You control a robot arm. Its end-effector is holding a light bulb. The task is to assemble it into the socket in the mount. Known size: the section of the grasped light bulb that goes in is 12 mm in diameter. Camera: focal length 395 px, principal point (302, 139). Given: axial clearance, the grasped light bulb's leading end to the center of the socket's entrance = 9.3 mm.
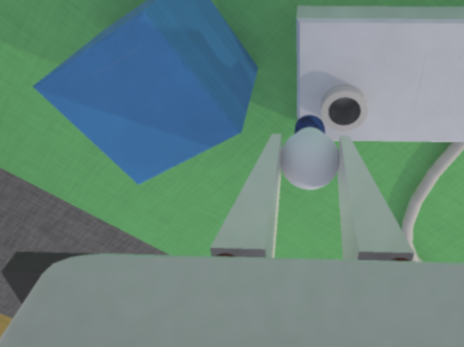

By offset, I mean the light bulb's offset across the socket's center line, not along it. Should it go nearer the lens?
Yes
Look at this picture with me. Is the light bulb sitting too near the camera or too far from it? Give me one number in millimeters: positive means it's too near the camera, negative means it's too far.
-0.7 mm
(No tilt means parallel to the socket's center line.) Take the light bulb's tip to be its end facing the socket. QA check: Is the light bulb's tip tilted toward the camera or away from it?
The tip is tilted 7.4° away from the camera.
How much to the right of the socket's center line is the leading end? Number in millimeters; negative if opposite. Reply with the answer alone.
-14.4
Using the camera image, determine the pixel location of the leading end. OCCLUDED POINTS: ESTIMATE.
(309, 127)
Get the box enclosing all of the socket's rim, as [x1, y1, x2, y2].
[328, 97, 360, 125]
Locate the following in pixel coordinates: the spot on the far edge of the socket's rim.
(345, 125)
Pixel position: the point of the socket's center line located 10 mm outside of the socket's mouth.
(346, 124)
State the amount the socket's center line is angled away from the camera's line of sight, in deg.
31.0 deg
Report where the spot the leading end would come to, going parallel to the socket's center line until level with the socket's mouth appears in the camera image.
(309, 115)
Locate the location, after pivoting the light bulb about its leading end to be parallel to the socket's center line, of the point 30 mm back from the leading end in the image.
(309, 177)
